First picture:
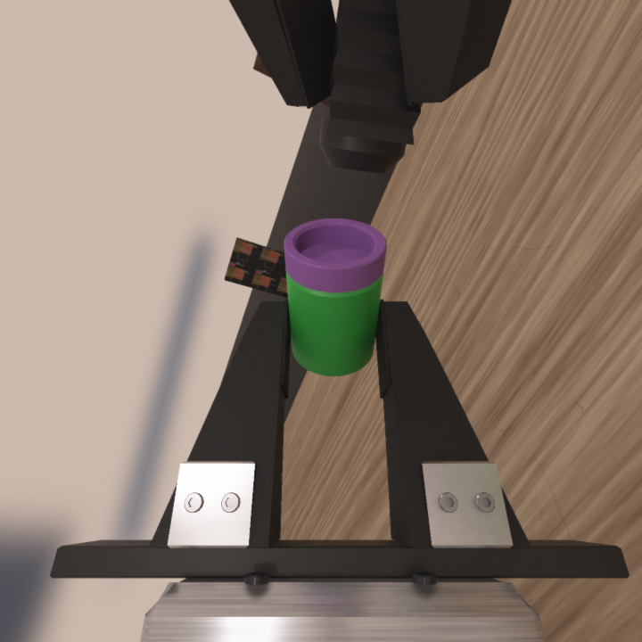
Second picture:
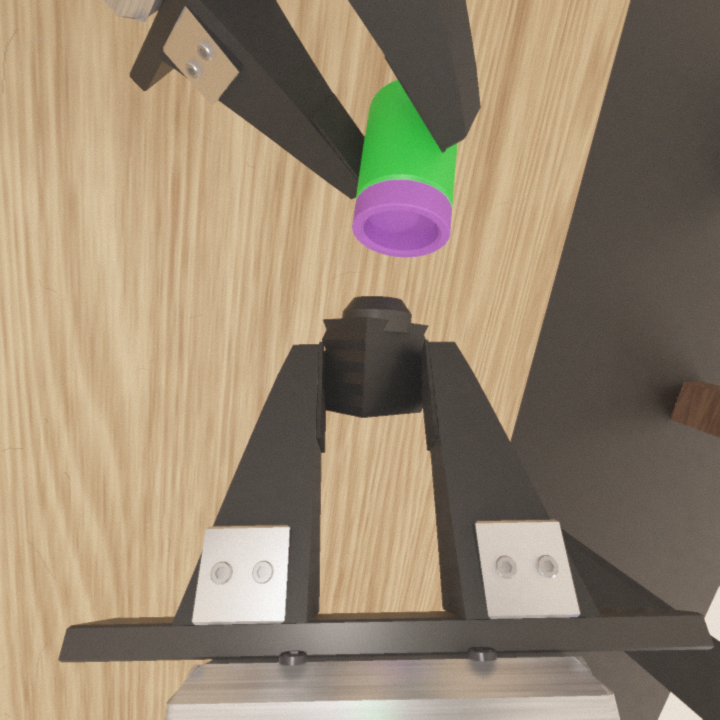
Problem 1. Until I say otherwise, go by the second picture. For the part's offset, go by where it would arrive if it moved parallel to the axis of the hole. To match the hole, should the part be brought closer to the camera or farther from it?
Closer
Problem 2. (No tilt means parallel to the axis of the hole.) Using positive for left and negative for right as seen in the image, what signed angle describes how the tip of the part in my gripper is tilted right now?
4°
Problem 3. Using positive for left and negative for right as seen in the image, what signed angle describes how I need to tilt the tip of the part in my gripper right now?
-4°
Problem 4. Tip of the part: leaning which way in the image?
Left
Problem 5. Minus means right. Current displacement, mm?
4.3 mm
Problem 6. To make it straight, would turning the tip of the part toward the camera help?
No
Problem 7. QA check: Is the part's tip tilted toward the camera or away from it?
The tip is tilted 14° toward the camera.
